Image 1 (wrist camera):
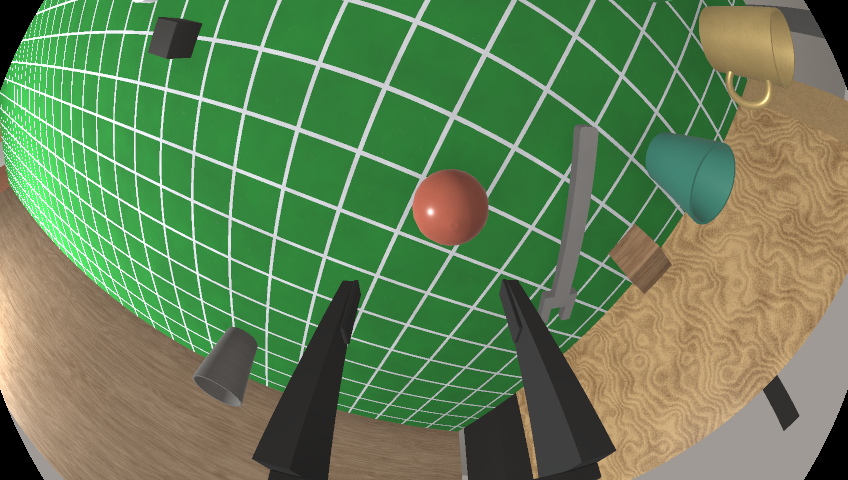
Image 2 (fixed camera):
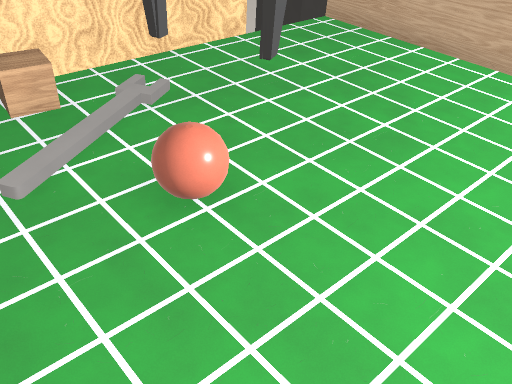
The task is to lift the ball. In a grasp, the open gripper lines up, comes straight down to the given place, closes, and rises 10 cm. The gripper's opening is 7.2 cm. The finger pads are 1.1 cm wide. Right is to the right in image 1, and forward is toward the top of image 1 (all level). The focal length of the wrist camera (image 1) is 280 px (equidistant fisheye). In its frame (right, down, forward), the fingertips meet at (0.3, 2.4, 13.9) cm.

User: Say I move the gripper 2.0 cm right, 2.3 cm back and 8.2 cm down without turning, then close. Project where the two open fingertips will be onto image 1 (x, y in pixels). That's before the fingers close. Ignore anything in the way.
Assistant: (407, 241) and (496, 240)

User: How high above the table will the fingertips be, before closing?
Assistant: 3.9 cm

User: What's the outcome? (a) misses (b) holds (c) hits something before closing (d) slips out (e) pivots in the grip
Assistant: d

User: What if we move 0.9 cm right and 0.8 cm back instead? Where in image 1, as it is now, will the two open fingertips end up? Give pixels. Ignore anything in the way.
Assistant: (378, 298) and (513, 296)

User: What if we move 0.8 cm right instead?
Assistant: (375, 287) and (514, 286)

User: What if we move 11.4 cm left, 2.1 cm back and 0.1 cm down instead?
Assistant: (210, 301) and (297, 310)

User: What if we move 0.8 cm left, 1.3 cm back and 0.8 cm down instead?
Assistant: (351, 294) and (479, 294)

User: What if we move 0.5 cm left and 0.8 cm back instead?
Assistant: (353, 298) and (489, 298)

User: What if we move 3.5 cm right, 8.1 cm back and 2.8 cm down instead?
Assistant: (427, 342) and (517, 338)

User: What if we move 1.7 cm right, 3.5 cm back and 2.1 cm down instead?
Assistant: (399, 306) and (509, 304)

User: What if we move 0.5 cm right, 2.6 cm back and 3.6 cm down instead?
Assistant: (382, 281) and (489, 280)
